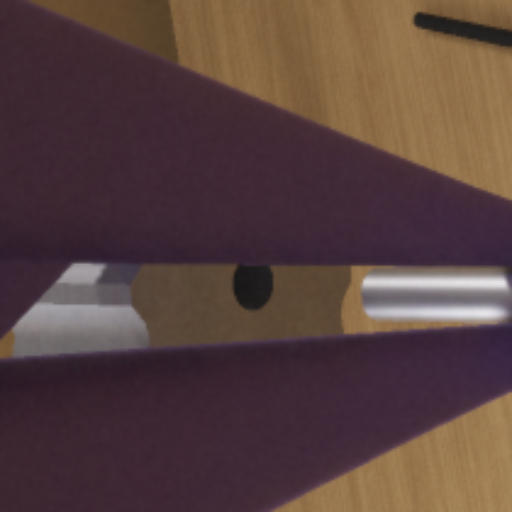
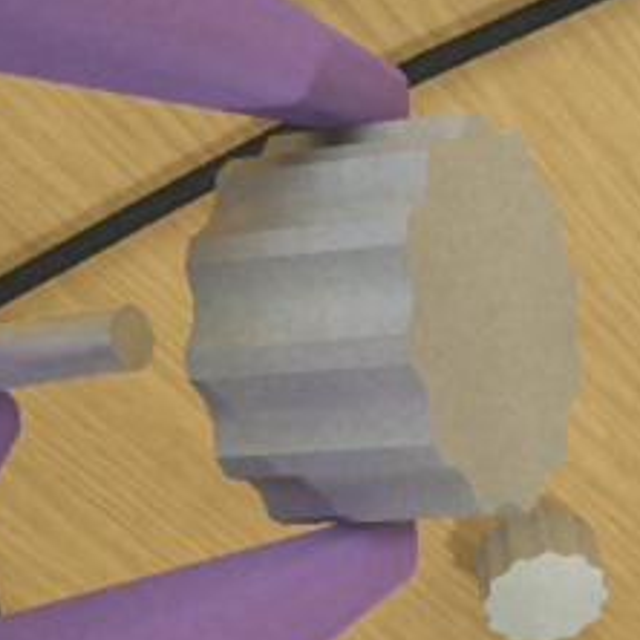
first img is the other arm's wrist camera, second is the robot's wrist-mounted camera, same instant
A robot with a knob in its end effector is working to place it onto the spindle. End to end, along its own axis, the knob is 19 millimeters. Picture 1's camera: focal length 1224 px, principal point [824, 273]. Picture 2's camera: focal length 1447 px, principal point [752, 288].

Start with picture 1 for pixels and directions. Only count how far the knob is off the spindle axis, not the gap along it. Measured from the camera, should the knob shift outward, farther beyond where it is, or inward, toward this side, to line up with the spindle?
Outward
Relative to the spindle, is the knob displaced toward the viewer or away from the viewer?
Toward the viewer
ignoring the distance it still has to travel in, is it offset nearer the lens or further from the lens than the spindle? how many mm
nearer the lens, 1.2 mm
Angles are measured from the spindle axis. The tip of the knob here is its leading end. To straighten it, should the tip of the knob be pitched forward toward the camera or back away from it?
The tip should be pitched forward toward the camera.
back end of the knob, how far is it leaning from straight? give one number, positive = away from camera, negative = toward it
-4°
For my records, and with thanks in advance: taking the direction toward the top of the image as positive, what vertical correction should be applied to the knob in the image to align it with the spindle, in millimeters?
-1.1 mm
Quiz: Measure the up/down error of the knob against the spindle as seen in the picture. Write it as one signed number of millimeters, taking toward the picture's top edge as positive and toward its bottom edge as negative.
+1.1 mm
